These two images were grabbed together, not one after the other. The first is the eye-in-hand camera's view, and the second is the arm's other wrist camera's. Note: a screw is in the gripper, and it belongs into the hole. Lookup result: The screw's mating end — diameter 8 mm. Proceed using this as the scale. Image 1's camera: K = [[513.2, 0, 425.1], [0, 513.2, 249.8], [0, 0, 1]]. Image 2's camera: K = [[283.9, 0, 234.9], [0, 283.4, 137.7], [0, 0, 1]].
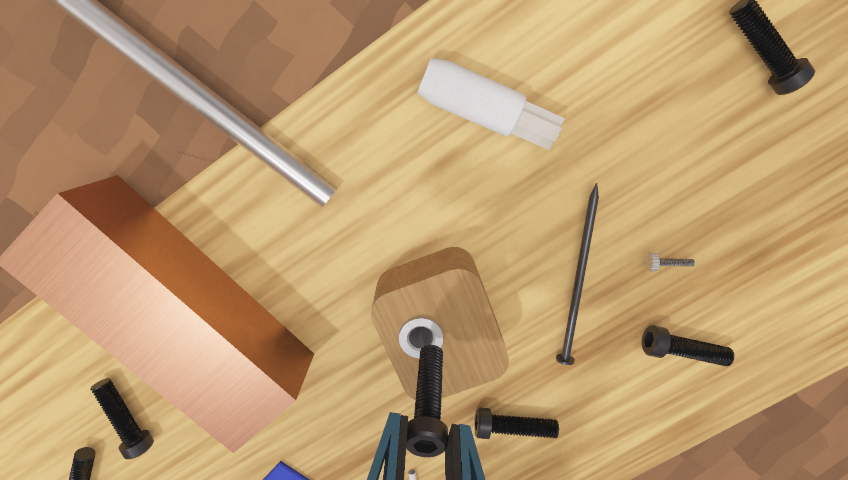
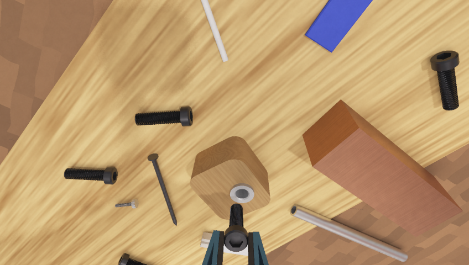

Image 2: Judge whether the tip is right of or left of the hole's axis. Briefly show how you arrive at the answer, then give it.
Tip at (236, 208), hole at (242, 194)
Gap along the axis ≈ 10.8 mm
Pushed straight in, it lands at (236, 196)
Its miss has a component of 5.1 px left
Scale that way ≈ 1.56 px/mm
Offset = 5.1 / 1.56 = 3.3 mm
=> Left

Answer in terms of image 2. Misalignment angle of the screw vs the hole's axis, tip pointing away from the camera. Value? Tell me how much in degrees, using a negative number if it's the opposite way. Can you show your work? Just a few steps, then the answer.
If it were straight, the screw would be seen about 48° from end-on
It's seen about 28° from end-on
Its rear end leans 48 - 28 = 20° toward the camera, so its tip points away from the camera
=> +20

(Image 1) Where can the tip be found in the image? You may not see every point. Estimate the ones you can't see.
(431, 352)

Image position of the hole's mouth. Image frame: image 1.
(421, 338)

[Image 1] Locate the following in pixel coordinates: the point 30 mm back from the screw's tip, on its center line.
(426, 433)

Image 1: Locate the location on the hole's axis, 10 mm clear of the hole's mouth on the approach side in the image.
(421, 353)

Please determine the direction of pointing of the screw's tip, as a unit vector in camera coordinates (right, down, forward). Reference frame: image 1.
[0.06, -0.61, 0.79]

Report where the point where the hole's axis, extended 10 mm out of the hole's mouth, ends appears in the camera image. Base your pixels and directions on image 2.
(241, 206)

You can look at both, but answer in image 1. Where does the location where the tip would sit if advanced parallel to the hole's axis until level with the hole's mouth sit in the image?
(430, 336)

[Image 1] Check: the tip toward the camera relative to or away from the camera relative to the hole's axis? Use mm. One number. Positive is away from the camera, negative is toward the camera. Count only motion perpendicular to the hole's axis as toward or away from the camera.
-0.7

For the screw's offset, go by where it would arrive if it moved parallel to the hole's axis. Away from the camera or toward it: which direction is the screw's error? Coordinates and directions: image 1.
Toward the camera.

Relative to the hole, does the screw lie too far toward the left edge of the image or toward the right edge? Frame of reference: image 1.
It lies too far toward the right edge.
